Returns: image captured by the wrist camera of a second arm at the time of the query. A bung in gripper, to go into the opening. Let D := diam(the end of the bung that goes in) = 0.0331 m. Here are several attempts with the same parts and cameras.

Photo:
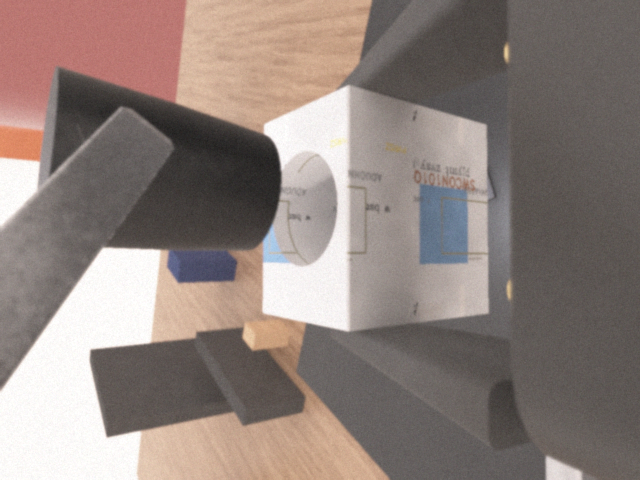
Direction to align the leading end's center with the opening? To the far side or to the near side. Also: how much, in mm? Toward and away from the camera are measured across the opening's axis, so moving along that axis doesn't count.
6.6 mm to the far side

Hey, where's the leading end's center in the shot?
(251, 192)

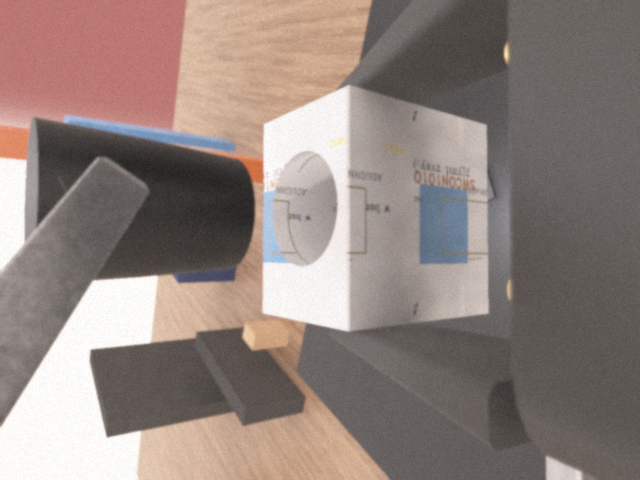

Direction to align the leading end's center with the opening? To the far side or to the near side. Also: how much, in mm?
2.7 mm to the near side

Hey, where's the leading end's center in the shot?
(229, 213)

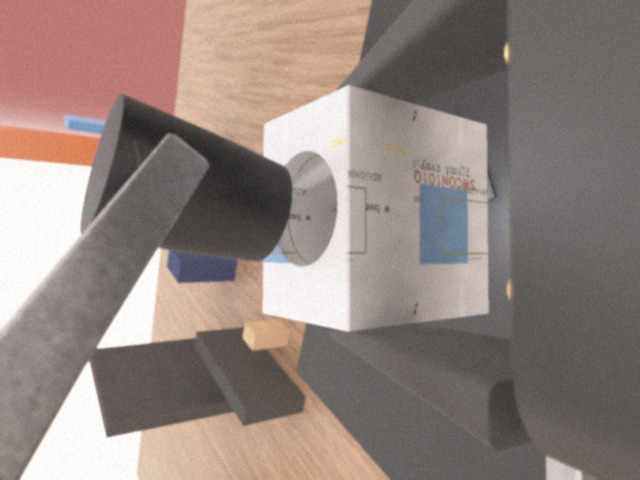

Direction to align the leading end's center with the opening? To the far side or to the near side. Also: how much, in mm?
7.2 mm to the near side

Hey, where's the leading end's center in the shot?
(265, 212)

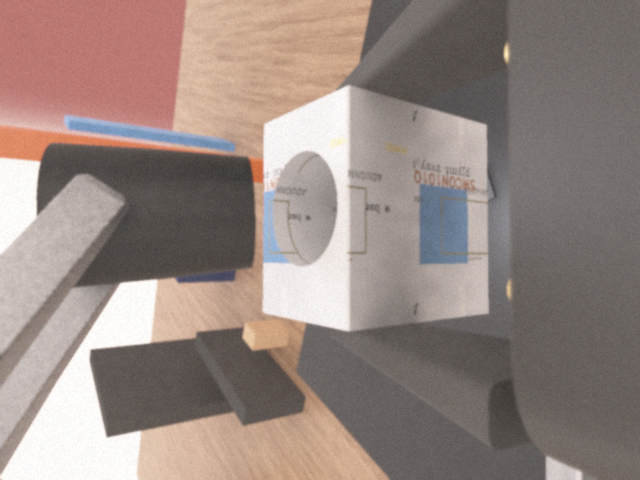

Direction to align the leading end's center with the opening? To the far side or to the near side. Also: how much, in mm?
0.8 mm to the far side

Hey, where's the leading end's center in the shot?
(248, 213)

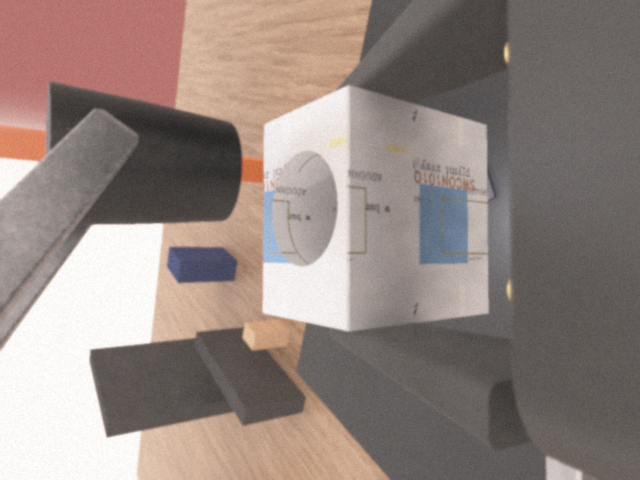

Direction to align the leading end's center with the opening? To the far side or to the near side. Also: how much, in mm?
18.6 mm to the near side

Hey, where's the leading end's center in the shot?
(222, 171)
